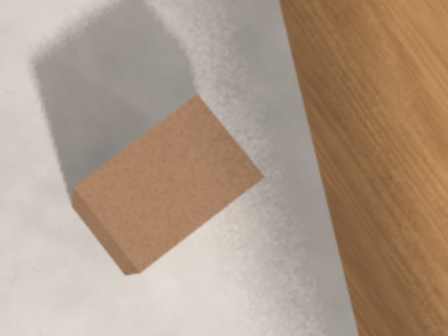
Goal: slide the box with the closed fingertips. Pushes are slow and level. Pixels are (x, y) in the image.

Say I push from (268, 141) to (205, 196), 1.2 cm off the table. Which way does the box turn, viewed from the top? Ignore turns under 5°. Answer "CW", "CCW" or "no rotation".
CW
